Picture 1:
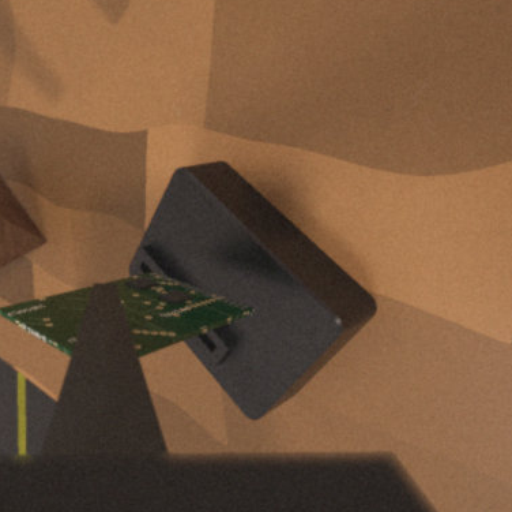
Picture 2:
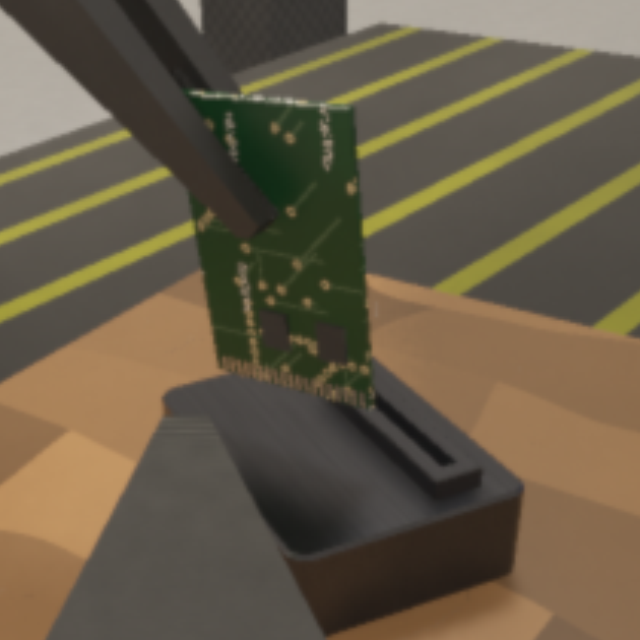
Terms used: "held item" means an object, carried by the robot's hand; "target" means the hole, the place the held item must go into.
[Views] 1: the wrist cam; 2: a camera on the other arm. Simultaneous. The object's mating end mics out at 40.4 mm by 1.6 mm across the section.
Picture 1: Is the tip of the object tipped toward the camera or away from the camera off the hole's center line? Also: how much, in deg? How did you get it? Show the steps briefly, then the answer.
If it were straight, the object would be seen about 45° from end-on
It's seen about 40° from end-on
Its rear end leans 45 - 40 = 5° toward the camera, so its tip points away from the camera
Answer: 5° away
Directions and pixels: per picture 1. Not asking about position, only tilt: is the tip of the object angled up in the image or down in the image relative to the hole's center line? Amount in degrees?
3° down
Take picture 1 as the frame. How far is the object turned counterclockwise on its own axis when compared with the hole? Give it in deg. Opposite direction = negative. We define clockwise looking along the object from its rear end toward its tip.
29
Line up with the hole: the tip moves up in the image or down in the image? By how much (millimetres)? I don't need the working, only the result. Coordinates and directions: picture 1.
1.6 mm down
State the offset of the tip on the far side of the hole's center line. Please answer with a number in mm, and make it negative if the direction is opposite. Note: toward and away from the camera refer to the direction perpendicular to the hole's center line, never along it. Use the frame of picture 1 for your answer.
-22.4
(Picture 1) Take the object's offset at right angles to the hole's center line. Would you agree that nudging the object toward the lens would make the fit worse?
Yes
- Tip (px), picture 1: (200, 290)
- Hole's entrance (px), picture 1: (176, 304)
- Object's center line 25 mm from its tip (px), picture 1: (145, 306)
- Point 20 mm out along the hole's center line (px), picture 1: (135, 320)
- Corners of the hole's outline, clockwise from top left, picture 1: (143, 260), (216, 346), (212, 353), (139, 267)
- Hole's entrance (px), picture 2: (396, 418)
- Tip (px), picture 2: (293, 387)
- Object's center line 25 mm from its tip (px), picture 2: (280, 281)
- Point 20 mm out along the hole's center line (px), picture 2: (400, 335)
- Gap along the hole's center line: 8.8 mm
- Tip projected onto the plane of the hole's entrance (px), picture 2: (294, 422)
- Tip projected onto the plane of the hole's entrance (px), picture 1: (217, 284)
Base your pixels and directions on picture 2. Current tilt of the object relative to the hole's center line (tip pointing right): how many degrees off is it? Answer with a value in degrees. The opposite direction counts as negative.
5
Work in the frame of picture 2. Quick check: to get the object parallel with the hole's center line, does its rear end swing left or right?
Right
